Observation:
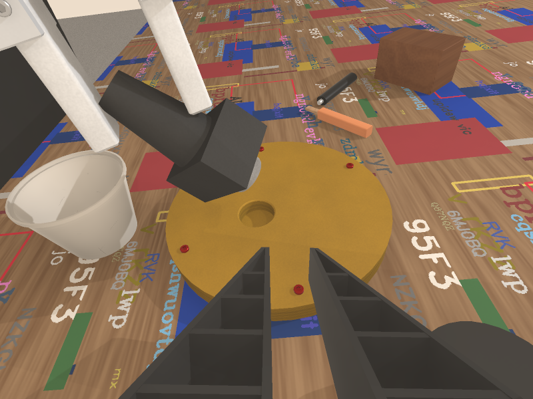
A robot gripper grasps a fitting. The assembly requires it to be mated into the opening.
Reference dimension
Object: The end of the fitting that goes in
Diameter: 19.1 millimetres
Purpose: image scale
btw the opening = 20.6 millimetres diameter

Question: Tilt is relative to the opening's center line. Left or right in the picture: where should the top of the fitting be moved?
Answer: Right
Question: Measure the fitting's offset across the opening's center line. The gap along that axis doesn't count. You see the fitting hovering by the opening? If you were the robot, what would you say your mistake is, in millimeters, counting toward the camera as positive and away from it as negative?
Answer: +6.9 mm
